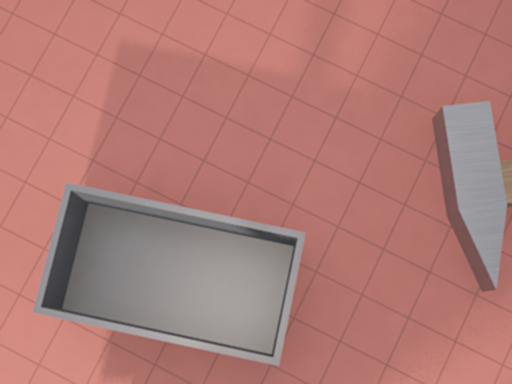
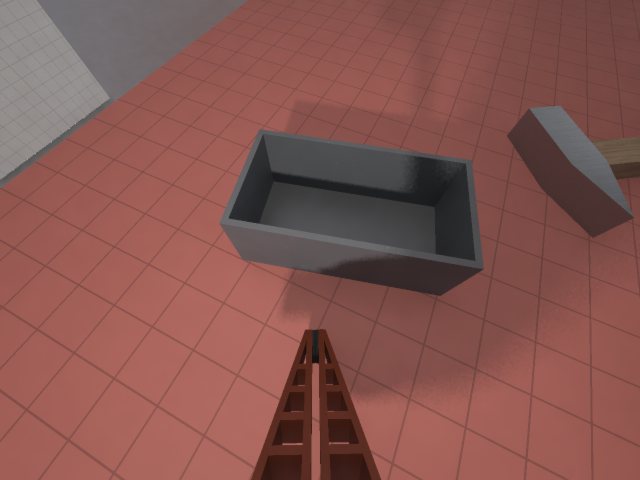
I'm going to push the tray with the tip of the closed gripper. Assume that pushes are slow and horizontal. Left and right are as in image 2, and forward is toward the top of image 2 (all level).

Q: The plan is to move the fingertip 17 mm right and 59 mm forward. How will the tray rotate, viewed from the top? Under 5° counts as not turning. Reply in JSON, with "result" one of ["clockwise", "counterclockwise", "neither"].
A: {"result": "neither"}

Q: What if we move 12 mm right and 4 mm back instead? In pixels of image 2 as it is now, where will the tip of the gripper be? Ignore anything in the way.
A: (334, 340)

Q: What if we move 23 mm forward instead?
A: (315, 297)
